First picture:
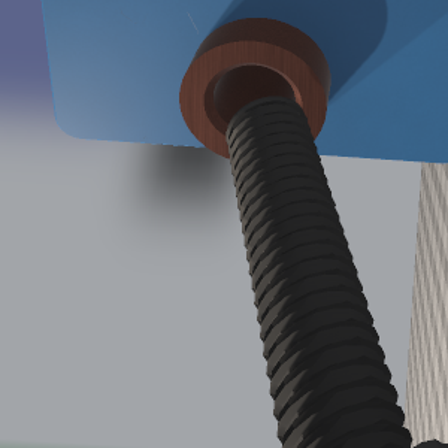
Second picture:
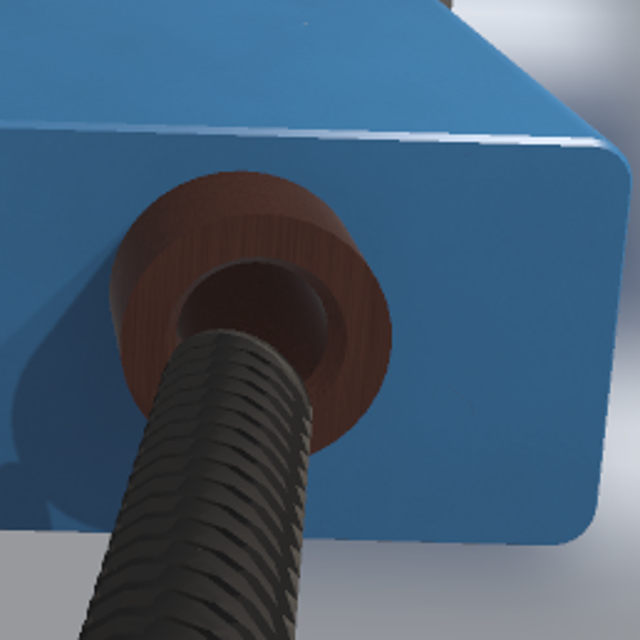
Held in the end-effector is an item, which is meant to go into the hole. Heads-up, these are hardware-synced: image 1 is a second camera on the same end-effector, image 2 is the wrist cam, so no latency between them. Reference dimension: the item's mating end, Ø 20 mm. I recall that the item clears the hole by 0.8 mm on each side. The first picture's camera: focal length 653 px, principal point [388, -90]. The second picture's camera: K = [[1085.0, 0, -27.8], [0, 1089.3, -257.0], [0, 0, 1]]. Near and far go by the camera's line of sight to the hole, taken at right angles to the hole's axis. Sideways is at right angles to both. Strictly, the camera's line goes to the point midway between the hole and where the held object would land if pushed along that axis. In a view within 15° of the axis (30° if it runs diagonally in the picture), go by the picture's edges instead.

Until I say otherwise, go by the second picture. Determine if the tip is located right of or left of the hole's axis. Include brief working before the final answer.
Tip at [235, 400], hole at [255, 342]
Gap along the axis ≈ 9.6 mm
Pushed straight in, it lands at [218, 351]
Its miss has a component of 38.0 px left
Scale that way ≈ 7.13 px/mm
Offset = 38.0 / 7.13 = 5.3 mm
So: Left

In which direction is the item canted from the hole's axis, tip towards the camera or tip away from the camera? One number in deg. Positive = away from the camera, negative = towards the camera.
12
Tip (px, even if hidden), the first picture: [266, 125]
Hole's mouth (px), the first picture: [253, 104]
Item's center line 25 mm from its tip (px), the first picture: [287, 208]
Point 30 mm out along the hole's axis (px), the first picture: [225, 191]
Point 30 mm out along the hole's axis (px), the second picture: [324, 519]
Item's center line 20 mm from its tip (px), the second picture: [215, 503]
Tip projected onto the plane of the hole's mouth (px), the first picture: [273, 101]

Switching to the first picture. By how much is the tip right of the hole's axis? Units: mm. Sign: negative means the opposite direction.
4.7

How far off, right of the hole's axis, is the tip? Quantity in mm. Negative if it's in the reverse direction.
4.7
